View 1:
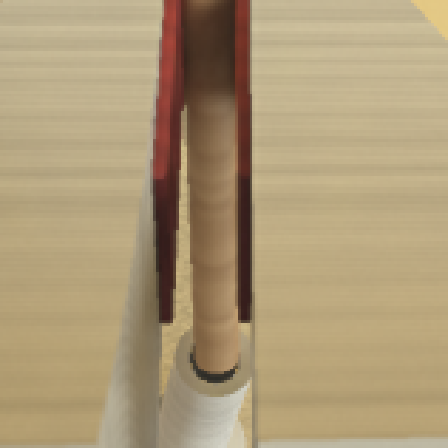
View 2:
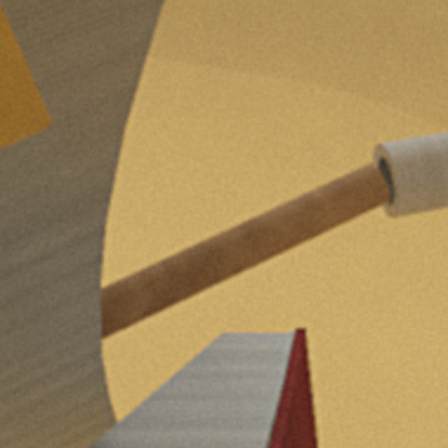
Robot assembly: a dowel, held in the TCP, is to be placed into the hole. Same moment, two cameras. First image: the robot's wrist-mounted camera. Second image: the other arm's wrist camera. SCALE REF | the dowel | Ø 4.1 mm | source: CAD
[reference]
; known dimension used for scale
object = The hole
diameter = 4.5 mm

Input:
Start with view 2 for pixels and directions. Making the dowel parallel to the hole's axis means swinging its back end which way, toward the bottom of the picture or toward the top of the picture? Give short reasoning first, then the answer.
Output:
Tip at (379, 182)
20 mm back along its center line: (187, 273)
If it were straight, that would be at (168, 220)
The difference has a component of 55.9 px toward the bottom of the picture
At about 11.17 px/mm, that's 55.9 / 11.17 = 5.0 mm
Its back end leans asin(5.0 / 20) = 14° that way, so its tip points toward the top of the picture
So: up
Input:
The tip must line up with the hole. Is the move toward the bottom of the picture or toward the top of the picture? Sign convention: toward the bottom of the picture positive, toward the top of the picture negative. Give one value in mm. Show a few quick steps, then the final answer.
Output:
Tip at (379, 182), hole at (385, 181)
Gap along the axis ≈ 0.6 mm
Pushed straight in, it lands at (385, 181)
Its miss has a component of 0.5 px toward the bottom of the picture
Scale that way ≈ 10.46 px/mm
Offset = 0.5 / 10.46 = 0.0 mm
So: 0.0
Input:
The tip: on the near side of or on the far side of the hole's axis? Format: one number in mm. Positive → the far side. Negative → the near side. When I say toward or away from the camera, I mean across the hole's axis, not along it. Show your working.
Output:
View 2: tip at (379, 182), hole at (385, 181)
View 1: tip at (217, 353), hole at (215, 358)
Let g be the gap along the axis, d the offset away from view 2's camera, and s the offset downward in view 2
s ≈ 0.0 mm
In view 2 it looks 0.6 mm out along the axis: 0.95 g + 0.31 d = 0.6
In view 1 it looks 0.1 mm across the axis (right is positive): 0.62 d - 0.79 s = 0.1
Solving: g = 0.6 mm, d = 0.2 mm
So: +0.2
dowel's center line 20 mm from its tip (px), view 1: (213, 199)
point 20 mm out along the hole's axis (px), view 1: (248, 246)
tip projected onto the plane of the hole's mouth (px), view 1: (216, 356)
